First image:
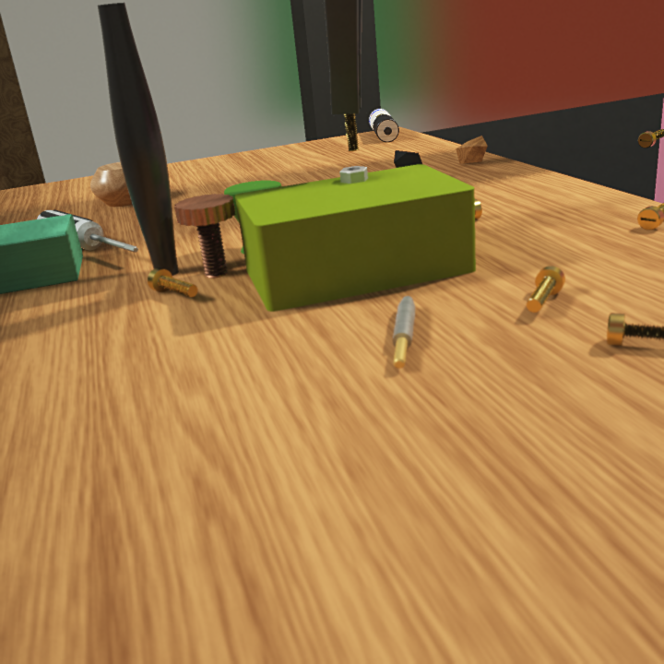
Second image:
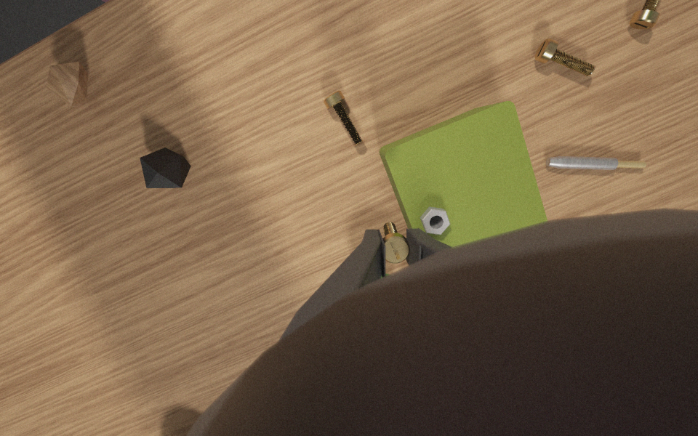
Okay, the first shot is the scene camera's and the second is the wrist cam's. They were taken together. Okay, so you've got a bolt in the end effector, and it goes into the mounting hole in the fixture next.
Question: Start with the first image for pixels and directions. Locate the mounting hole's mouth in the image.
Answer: [353, 168]
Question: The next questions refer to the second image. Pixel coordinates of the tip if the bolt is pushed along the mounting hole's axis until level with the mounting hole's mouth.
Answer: [388, 225]
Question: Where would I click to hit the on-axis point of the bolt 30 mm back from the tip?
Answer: [395, 250]
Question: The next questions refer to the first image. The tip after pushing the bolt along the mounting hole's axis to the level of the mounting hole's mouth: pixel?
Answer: [354, 159]
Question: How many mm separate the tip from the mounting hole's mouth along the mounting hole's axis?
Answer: 4.5 mm
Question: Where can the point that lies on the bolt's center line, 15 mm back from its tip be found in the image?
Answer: [350, 120]
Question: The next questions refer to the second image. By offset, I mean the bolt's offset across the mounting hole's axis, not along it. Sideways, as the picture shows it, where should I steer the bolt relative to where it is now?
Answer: Further right
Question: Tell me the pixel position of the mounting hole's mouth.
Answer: [436, 222]
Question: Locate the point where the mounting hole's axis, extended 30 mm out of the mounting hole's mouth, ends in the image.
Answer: [454, 240]
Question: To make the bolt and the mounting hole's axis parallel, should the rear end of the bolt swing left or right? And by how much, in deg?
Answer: Right, 2 deg
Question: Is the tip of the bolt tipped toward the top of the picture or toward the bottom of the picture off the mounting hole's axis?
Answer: Up
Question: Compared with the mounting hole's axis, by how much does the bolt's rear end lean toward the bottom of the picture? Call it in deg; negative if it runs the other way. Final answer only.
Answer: 2
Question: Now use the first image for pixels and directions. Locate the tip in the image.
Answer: [353, 150]
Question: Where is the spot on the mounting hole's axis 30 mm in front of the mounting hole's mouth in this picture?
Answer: [347, 105]
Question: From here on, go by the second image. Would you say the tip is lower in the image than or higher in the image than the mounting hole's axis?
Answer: Lower
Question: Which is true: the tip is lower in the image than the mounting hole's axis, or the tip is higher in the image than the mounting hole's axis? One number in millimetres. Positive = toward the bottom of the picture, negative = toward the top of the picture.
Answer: 1.5
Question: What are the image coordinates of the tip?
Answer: [389, 227]
